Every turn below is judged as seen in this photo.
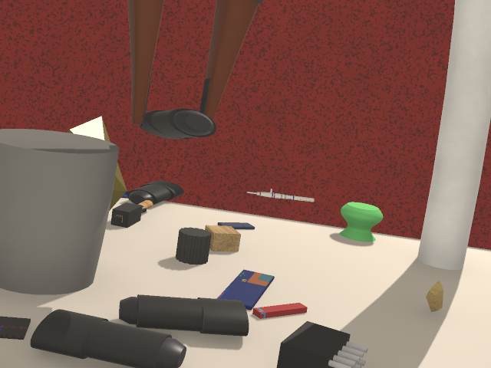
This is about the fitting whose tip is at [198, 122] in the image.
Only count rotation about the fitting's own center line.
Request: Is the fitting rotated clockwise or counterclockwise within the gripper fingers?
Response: Clockwise

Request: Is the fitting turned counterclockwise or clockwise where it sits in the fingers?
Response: Clockwise
